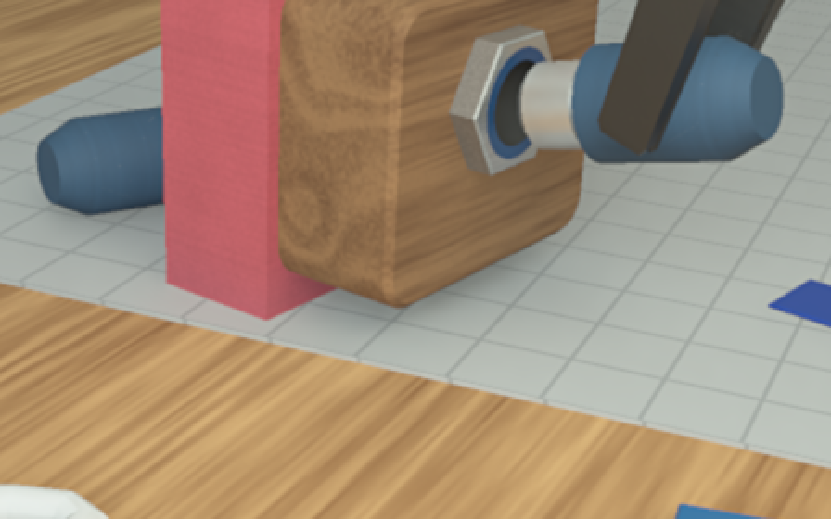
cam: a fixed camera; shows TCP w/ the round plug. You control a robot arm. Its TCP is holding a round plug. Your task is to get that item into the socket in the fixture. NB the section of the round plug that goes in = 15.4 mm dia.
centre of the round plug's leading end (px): (533, 106)
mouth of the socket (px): (519, 103)
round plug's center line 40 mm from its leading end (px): (739, 99)
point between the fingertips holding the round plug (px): (664, 120)
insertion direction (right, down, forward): [-0.81, -0.29, 0.50]
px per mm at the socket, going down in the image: 5.6
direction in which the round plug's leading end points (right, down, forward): [-0.83, -0.05, 0.56]
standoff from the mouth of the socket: 3.0 mm
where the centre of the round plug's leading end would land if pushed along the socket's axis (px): (519, 103)
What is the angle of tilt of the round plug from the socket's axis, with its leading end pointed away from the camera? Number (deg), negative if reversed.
2
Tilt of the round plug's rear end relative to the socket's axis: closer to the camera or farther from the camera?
closer
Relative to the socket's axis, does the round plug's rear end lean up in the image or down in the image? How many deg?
up, 14 deg
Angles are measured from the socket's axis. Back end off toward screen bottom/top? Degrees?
Toward screen top, 14°
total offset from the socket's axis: 0.1 mm
